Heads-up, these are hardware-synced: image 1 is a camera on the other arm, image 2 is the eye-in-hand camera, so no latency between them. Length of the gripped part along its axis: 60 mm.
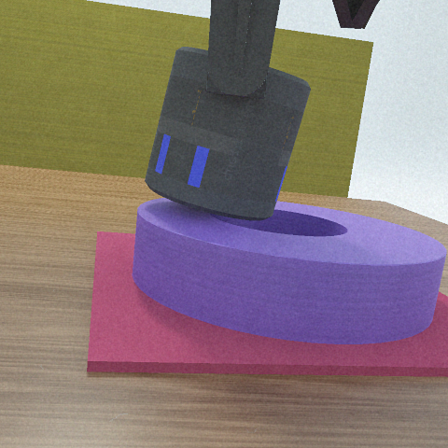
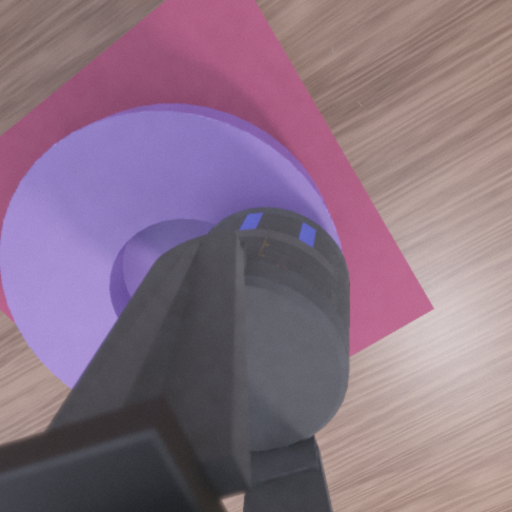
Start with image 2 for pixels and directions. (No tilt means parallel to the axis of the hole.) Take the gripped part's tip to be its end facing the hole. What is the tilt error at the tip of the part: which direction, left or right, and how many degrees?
Right, 8°

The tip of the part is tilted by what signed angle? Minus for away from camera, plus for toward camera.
+3°

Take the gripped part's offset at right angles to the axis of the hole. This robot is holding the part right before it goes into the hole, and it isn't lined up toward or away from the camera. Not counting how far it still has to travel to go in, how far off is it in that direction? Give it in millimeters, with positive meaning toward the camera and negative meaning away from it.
+12.5 mm

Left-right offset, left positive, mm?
-29.9 mm

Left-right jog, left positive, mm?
29.9 mm
